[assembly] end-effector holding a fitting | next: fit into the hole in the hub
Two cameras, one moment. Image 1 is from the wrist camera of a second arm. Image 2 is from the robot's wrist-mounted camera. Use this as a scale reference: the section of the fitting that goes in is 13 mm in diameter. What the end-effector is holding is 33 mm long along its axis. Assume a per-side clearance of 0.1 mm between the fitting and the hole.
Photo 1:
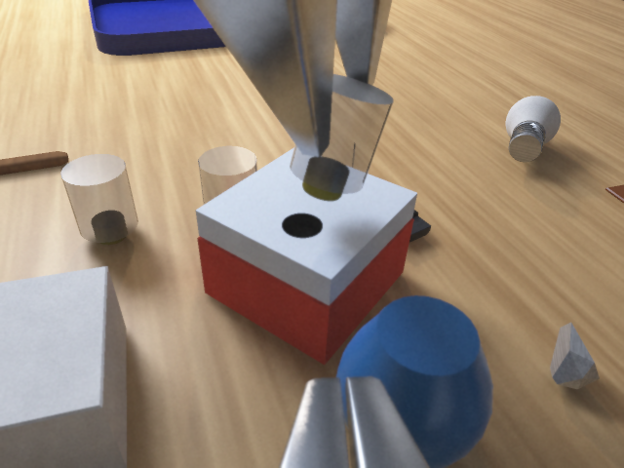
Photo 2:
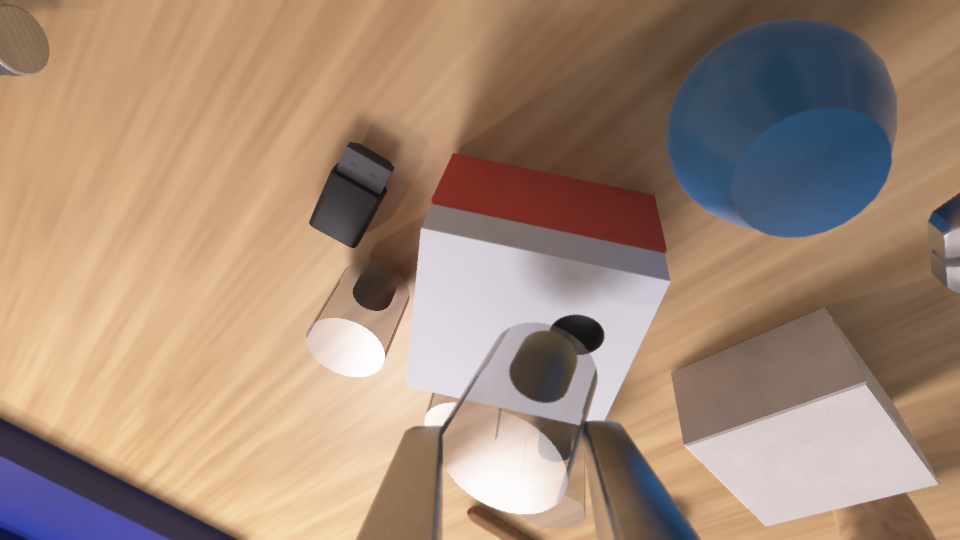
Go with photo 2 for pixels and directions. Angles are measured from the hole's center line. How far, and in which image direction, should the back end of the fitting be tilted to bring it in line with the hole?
12.0° to the right
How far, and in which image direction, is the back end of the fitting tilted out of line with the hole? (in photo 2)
12.0° to the left
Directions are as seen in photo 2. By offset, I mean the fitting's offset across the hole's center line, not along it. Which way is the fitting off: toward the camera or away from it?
Toward the camera, 4 mm.
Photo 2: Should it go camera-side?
No.
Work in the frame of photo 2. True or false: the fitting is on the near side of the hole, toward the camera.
True
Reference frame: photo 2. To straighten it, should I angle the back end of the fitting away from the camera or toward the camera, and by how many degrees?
Away from the camera, 9.4 degrees
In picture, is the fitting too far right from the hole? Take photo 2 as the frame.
No
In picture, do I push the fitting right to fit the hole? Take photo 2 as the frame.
Yes
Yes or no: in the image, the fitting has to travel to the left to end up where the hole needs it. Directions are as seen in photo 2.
No
